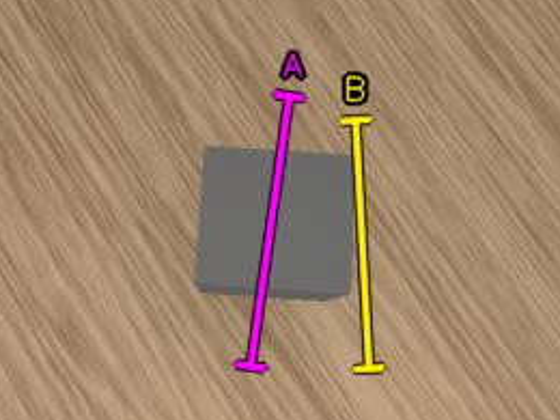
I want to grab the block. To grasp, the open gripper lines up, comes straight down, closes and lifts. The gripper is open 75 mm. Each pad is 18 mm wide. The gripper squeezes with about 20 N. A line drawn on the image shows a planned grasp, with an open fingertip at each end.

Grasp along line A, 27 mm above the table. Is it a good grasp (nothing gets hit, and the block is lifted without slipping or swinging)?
Yes
